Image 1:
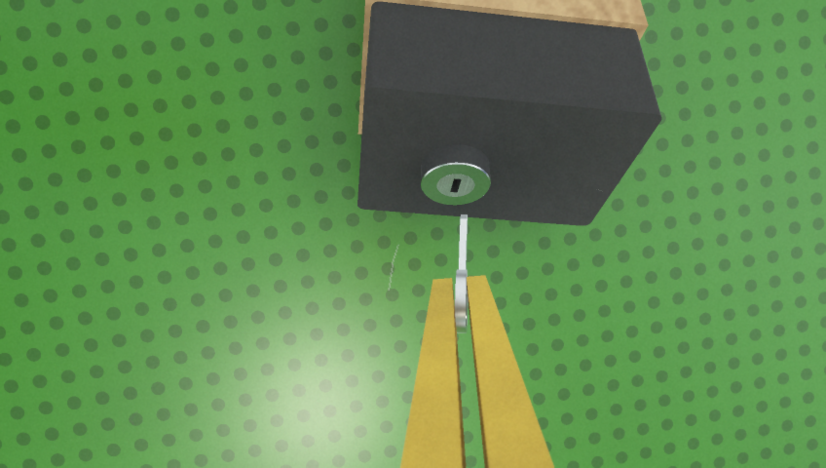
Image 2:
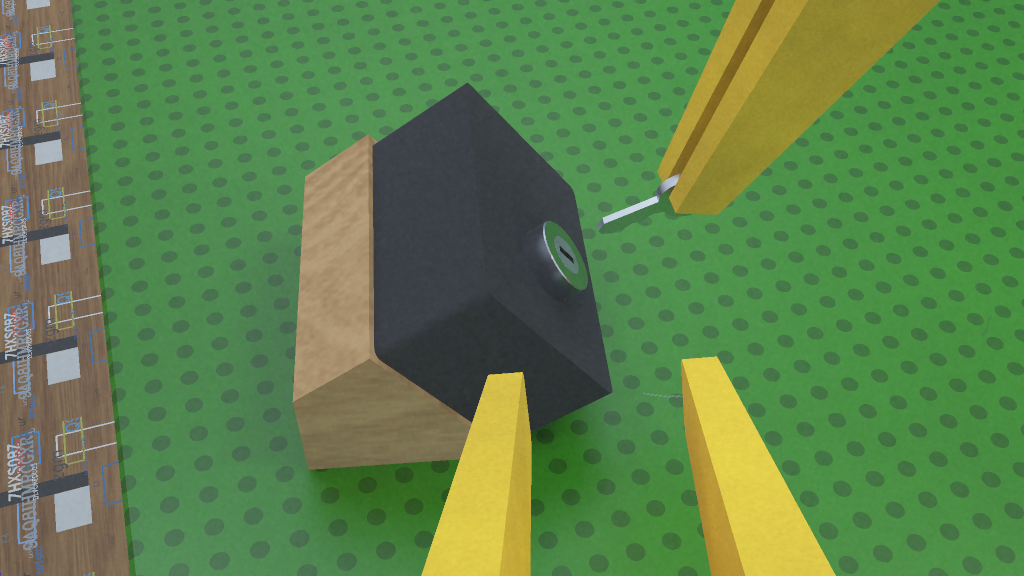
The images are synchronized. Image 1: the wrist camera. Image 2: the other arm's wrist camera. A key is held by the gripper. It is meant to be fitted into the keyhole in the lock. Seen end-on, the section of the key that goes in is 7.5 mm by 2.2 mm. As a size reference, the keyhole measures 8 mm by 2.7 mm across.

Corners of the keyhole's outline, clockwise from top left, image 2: (559, 245), (572, 258), (574, 264), (560, 251)
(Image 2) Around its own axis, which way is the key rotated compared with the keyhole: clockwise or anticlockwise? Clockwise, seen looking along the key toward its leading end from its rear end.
Anticlockwise
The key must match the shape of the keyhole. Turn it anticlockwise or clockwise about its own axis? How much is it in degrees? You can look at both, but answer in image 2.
Clockwise, 13°
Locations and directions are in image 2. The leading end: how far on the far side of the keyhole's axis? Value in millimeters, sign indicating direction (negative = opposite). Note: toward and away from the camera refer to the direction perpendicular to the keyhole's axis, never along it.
2
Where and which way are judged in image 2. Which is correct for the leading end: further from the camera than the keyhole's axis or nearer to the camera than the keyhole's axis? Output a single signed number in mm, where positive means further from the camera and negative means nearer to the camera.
2
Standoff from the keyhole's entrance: 13 mm
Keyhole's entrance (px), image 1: (455, 185)
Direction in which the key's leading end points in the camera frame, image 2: [-0.89, 0.35, 0.31]
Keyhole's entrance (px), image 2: (566, 254)
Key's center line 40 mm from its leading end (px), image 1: (461, 329)
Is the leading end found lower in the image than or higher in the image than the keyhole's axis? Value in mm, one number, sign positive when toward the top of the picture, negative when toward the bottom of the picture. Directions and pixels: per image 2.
2
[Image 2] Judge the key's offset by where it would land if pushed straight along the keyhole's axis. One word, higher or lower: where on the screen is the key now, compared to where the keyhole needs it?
higher
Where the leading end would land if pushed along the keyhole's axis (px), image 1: (462, 185)
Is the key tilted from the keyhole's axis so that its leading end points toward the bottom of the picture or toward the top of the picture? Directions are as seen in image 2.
Up
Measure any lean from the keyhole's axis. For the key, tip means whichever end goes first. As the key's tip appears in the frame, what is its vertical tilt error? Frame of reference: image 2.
Tip tilted up
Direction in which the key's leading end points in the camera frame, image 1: [0.06, -0.91, 0.40]
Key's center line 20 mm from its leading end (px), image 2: (657, 205)
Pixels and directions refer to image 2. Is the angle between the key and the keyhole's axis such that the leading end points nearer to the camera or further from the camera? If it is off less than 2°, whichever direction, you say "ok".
Nearer
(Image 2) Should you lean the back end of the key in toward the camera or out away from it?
toward
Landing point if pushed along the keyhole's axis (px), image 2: (564, 248)
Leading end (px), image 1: (464, 215)
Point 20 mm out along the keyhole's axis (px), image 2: (619, 225)
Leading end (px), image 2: (599, 229)
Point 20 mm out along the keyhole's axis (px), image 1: (457, 233)
